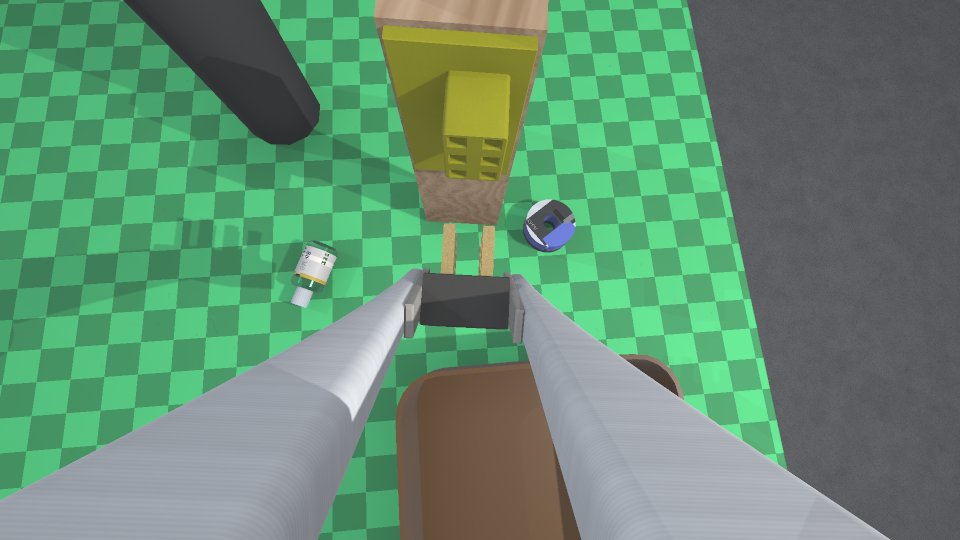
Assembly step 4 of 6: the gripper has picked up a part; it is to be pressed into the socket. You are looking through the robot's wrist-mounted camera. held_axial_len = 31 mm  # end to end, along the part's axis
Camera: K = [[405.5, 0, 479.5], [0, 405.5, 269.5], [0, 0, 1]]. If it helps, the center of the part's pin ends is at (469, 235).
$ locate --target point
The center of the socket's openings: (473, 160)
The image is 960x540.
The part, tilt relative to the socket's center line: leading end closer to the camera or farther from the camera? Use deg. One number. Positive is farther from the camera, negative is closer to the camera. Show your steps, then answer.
If it were straight, the part would be seen about 73° from end-on
It's seen about 77° from end-on
Its rear end leans 77 - 73 = 4° farther from the camera, so its leading end points closer to the camera
Answer: -4

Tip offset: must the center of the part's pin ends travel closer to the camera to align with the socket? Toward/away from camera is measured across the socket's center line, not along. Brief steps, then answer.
Leading end at (469, 235), socket at (473, 160)
Gap along the axis ≈ 30.1 mm
Pushed straight in, it lands at (473, 153)
Its miss has a component of 7.2 px closer to the camera
Scale that way ≈ 1.34 px/mm
Offset = 7.2 / 1.34 = 5.4 mm
Answer: no
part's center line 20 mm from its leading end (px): (465, 294)
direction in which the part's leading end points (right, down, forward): [0.05, -0.99, 0.15]
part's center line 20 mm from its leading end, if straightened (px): (465, 293)
